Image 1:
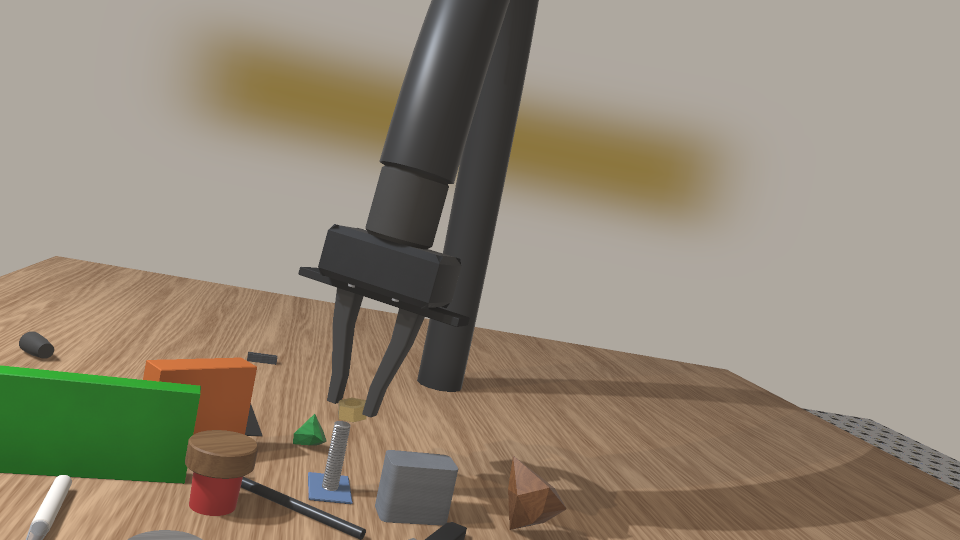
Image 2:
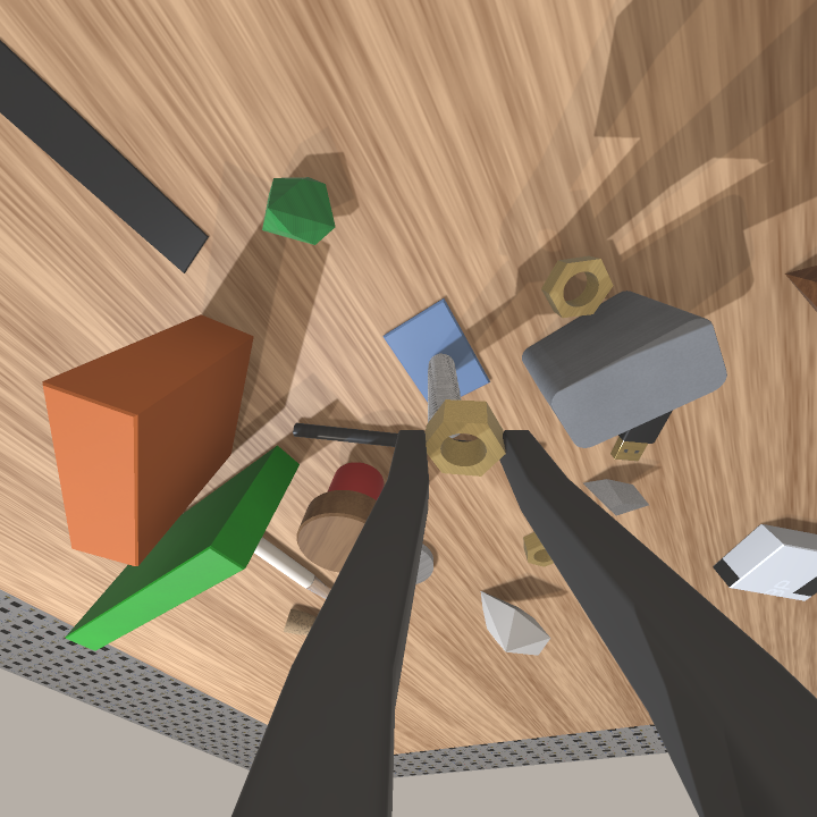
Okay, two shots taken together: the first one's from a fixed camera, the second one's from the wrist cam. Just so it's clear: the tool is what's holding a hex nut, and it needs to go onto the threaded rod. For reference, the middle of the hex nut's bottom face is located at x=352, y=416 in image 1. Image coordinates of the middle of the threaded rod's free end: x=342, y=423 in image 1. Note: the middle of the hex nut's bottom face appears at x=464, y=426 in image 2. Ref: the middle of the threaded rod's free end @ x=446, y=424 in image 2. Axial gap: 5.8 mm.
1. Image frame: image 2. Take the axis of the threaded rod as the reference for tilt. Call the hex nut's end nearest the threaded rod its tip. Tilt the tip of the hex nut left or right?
Left
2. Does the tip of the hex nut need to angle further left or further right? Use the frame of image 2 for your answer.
Further left
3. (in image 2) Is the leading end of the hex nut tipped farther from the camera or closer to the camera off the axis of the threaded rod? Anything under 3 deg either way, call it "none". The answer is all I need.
closer
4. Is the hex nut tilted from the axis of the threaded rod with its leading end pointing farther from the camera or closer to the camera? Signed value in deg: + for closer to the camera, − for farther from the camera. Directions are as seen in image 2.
+5
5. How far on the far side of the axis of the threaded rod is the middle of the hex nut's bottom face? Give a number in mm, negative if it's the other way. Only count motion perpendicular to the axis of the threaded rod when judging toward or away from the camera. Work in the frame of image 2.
-3
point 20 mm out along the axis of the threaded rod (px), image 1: x=347, y=396
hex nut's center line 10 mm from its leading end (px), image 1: x=352, y=403
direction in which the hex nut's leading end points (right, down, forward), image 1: [-0.07, 0.98, 0.17]
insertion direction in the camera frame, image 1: [-0.21, 0.97, 0.10]
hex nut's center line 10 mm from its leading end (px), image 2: x=463, y=450
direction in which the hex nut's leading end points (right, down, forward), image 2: [0.16, -0.59, 0.79]
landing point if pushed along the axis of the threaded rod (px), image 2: x=462, y=416
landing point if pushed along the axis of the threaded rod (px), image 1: x=350, y=424
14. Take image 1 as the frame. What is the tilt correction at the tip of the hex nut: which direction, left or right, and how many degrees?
Left, 8°
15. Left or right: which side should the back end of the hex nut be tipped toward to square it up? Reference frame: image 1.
Right
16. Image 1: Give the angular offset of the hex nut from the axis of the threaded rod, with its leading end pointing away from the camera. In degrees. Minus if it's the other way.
+3
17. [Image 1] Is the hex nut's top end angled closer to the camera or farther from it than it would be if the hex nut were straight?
It's angled closer to the camera.
